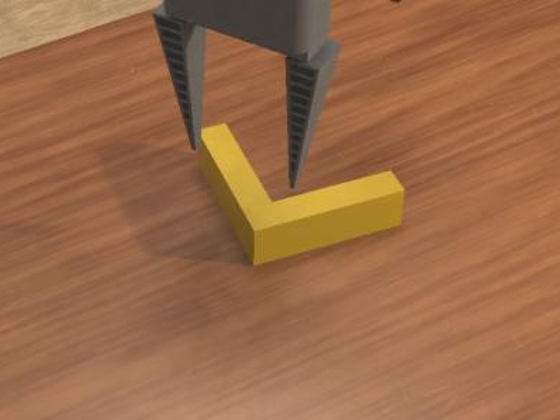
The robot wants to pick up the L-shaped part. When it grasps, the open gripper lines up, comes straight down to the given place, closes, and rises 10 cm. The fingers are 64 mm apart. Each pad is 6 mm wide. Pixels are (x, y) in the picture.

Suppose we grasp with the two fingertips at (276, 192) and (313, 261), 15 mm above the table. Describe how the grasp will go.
It's held firmly, and lifts cleanly.
